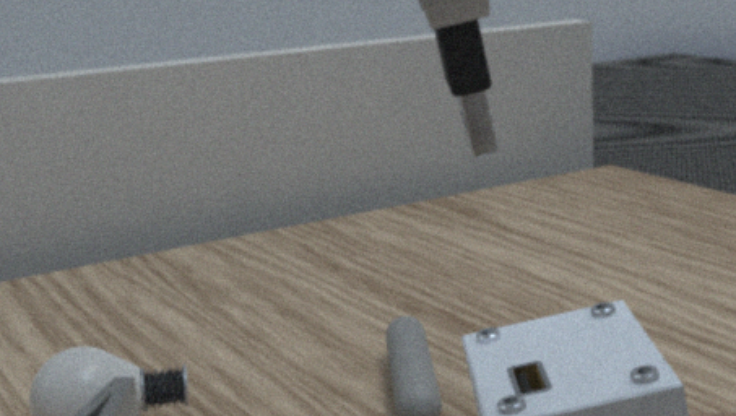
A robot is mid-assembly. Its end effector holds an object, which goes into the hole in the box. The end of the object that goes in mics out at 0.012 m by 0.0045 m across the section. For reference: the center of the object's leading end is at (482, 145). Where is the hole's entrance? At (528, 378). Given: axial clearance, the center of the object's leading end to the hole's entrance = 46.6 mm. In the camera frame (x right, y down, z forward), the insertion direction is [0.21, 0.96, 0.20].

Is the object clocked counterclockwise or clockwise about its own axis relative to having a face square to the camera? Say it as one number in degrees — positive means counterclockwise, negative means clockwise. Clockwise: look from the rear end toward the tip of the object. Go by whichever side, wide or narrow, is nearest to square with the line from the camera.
4.0
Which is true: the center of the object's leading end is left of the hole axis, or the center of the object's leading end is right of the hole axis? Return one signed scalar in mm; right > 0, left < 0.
0.1
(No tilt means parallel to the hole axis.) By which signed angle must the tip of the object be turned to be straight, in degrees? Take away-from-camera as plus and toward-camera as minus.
-6.5°
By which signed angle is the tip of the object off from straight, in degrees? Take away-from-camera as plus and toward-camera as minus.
+6.5°
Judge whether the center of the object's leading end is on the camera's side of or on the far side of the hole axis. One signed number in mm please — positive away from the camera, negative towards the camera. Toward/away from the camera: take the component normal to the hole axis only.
0.0
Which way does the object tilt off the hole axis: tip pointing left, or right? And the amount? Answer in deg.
right, 0.9°
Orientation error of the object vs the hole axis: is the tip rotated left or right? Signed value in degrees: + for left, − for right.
-0.9
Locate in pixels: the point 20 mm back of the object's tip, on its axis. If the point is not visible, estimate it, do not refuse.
(459, 41)
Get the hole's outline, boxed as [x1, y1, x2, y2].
[511, 363, 546, 394]
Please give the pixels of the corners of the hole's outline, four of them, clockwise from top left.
(511, 368), (536, 363), (546, 388), (521, 394)
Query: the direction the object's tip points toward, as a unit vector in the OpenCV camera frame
[0.22, 0.93, 0.31]
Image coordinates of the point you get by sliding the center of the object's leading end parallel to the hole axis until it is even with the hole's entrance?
(529, 378)
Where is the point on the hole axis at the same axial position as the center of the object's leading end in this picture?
(481, 145)
